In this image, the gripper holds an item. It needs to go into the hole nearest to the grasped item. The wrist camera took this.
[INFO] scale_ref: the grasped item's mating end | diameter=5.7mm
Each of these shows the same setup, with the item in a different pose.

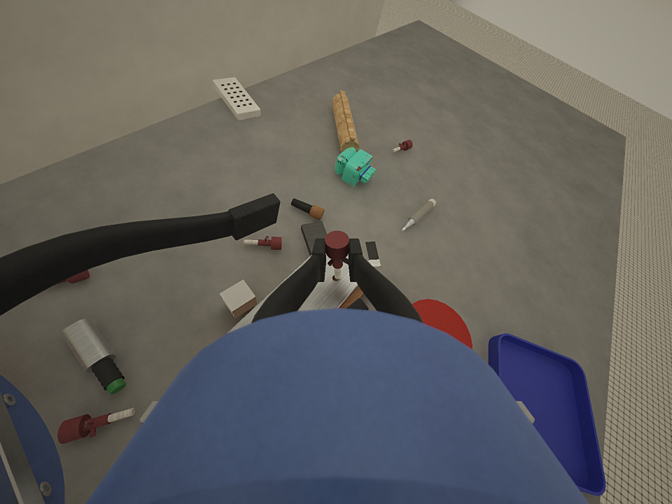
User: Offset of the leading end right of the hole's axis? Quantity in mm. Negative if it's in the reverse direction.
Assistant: 1.7

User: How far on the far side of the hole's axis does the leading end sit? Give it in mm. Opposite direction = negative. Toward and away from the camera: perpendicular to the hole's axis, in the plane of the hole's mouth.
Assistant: 0.9
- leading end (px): (338, 276)
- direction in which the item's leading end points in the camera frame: [0.02, 0.62, 0.78]

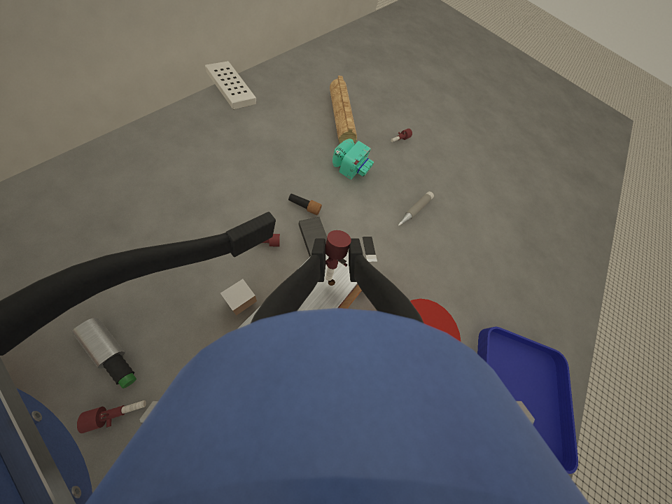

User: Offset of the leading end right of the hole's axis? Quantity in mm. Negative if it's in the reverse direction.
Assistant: -2.2

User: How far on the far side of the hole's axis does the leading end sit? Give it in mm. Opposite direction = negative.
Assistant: -1.8
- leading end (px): (328, 278)
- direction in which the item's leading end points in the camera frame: [-0.19, 0.66, 0.72]

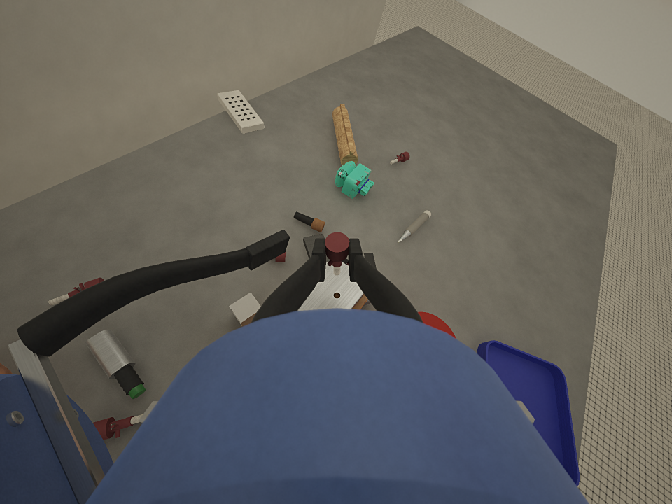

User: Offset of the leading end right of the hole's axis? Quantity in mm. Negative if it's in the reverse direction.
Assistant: -0.3

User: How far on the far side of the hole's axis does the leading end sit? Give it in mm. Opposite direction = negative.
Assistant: 5.1
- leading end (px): (336, 272)
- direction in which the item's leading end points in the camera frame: [-0.01, 0.52, 0.86]

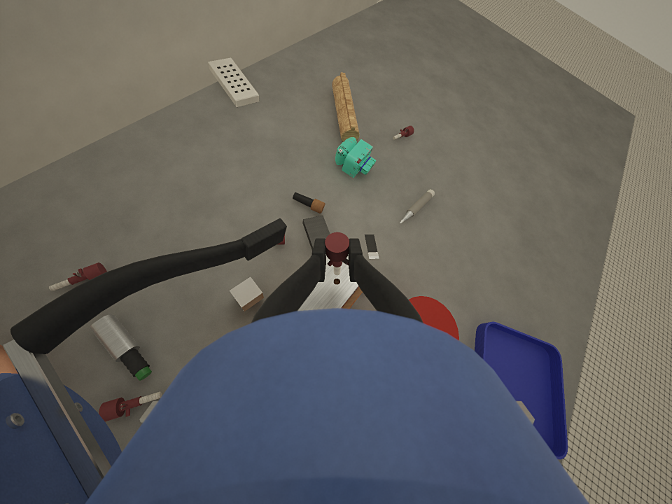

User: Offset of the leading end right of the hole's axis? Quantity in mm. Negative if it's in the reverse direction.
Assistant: 0.3

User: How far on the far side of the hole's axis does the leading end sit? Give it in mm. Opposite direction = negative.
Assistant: -1.2
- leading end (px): (337, 272)
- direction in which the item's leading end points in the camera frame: [0.00, 0.51, 0.86]
